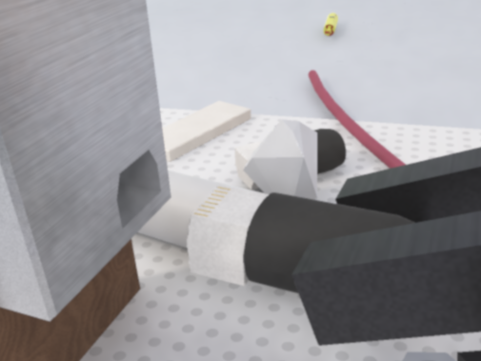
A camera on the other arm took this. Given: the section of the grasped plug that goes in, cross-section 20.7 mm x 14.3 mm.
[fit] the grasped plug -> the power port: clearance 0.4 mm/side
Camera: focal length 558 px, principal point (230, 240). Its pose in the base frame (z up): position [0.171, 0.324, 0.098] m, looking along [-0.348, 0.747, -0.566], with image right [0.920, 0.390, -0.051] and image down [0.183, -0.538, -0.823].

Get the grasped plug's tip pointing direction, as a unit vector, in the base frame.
[-1.00, 0.03, 0.01]

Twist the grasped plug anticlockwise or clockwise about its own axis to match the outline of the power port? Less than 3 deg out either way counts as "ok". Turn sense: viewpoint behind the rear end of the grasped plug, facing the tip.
ok

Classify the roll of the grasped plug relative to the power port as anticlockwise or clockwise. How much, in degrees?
Anticlockwise, 1 deg

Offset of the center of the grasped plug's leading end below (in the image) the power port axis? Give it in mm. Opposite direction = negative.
6.7

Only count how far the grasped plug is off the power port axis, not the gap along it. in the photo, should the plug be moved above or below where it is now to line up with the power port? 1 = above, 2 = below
1

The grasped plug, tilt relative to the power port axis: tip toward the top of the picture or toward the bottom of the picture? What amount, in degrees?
Up, 1 deg

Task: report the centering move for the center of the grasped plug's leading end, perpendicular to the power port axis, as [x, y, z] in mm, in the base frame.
[0.0, 10.5, 0.9]

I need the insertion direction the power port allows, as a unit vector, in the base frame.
[-1.00, 0.00, 0.00]

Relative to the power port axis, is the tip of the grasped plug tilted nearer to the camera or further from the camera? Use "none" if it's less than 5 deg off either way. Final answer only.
none

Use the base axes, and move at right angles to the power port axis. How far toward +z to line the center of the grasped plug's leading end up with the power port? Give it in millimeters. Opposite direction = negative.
0.9

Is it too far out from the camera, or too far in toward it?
Too far in toward the camera, 8.2 mm.

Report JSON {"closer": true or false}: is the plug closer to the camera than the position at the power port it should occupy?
{"closer": true}
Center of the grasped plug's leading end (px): (206, 224)
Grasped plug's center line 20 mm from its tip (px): (283, 241)
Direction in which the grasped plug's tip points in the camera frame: [-0.91, -0.21, 0.36]
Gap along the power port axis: 25.4 mm
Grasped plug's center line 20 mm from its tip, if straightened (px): (284, 239)
